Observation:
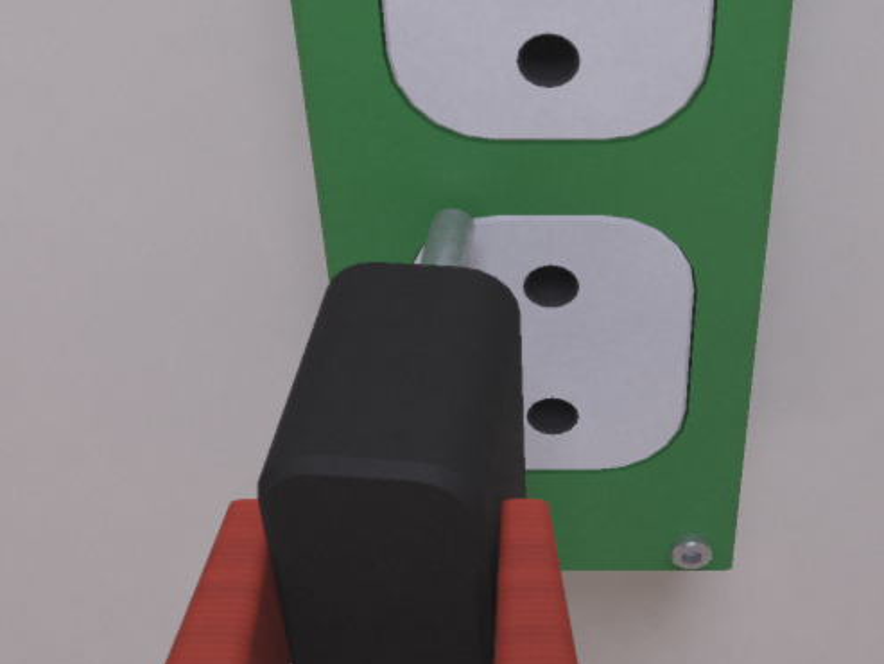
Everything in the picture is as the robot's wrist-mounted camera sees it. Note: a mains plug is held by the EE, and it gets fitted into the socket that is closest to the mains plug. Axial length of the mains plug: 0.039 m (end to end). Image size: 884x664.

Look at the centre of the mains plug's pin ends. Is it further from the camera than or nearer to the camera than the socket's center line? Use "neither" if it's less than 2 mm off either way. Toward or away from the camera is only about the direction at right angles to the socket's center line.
nearer

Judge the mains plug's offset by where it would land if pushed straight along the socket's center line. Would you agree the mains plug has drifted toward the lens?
Yes

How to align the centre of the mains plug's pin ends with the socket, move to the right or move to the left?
right

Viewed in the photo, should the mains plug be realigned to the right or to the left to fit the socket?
Right

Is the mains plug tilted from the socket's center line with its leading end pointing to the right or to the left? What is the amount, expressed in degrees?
right, 5°

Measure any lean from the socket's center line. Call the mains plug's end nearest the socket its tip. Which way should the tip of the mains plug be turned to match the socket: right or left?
Left

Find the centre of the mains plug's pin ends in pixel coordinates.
(459, 295)

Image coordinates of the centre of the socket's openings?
(551, 354)

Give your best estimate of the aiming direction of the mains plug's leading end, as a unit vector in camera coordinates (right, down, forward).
[0.08, -0.58, 0.81]

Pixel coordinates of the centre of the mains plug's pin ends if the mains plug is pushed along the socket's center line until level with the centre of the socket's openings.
(459, 288)
